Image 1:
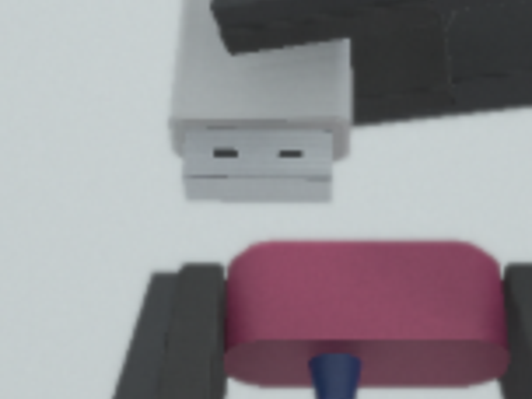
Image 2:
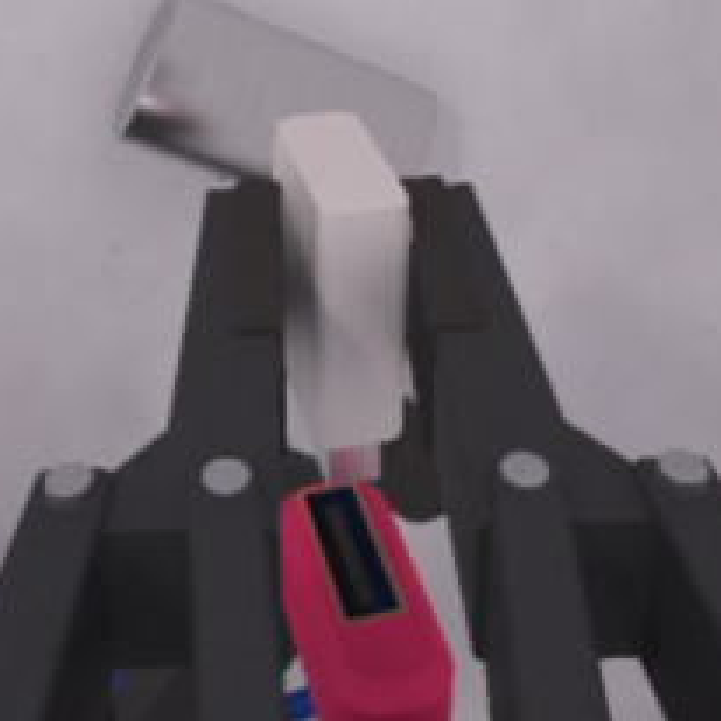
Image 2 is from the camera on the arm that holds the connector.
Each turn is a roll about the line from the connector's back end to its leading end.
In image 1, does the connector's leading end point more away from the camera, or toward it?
Toward

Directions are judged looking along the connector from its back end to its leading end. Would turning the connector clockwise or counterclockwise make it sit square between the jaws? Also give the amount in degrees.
Clockwise, 13°

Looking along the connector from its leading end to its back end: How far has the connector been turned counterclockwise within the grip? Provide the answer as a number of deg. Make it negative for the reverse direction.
-13

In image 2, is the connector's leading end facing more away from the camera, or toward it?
Away
